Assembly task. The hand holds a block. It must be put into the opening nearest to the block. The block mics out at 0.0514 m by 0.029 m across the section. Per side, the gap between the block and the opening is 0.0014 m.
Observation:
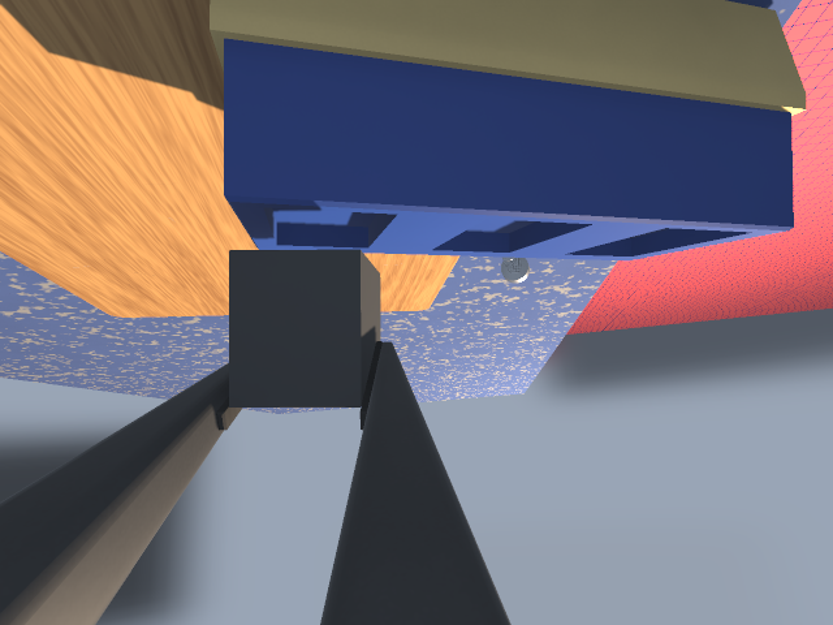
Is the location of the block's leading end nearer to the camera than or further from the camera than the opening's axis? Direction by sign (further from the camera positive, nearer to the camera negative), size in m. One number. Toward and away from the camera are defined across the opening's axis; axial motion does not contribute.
-0.0097
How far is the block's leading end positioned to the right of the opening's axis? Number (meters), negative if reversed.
-0.0021
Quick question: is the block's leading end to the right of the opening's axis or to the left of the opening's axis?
left
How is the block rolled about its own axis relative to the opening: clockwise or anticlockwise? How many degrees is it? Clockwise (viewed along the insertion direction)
14 degrees anticlockwise
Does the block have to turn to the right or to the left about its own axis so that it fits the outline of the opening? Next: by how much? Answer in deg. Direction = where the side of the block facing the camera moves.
14 degrees right
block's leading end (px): [320, 264]
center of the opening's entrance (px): [327, 232]
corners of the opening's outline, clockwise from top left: [263, 207], [397, 214], [368, 248], [276, 245]
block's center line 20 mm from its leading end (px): [320, 336]
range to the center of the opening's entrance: 14.2 cm
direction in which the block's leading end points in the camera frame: [-0.01, -1.00, 0.02]
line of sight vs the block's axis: 83 degrees
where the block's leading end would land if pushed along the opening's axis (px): [319, 225]
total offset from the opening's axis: 0.0100 m
